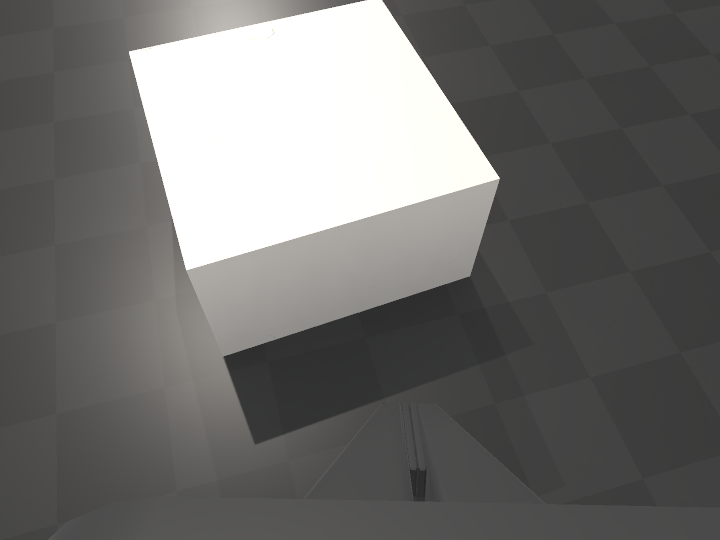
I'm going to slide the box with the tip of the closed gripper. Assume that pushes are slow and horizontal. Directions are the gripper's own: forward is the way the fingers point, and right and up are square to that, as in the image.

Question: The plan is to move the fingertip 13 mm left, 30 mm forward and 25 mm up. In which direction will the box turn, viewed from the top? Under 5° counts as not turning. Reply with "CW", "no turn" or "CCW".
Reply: no turn
